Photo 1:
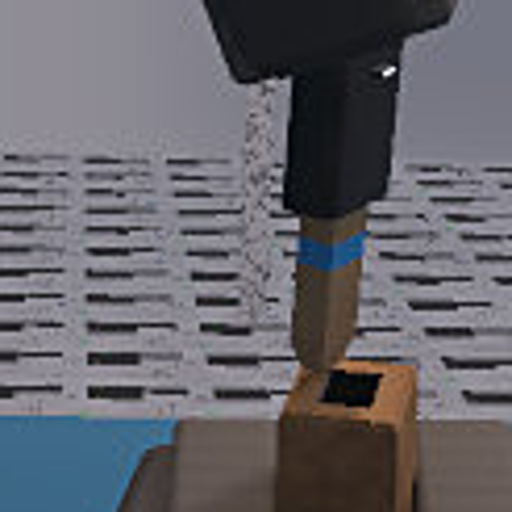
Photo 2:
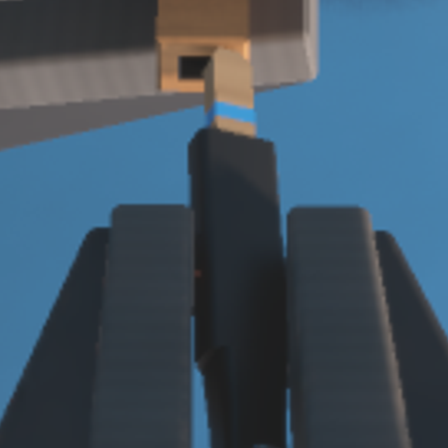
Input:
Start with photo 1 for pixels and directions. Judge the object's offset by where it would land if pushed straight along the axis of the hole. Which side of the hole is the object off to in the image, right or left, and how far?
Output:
Left, 1.7 mm

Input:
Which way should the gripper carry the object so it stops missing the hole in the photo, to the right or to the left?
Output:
It should carry it to the right.

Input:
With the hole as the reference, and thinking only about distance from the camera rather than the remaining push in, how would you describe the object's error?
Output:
Further from the camera than the target

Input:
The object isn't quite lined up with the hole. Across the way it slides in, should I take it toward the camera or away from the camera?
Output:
toward

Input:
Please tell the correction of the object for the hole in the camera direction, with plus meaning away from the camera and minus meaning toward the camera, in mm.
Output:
-2.4 mm

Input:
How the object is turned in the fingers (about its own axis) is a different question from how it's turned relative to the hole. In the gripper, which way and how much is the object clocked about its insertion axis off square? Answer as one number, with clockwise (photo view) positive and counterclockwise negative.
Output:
21°

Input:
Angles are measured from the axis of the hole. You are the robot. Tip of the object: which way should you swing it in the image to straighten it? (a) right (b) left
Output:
a

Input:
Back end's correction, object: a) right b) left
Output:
b

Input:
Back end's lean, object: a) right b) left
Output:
a

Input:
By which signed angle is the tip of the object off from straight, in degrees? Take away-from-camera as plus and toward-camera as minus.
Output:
-2°

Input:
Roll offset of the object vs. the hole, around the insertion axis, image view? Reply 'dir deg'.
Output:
cw 21

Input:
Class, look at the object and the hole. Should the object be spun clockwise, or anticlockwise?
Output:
anticlockwise

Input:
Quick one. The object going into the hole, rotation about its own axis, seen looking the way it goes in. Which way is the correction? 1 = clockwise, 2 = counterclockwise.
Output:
2
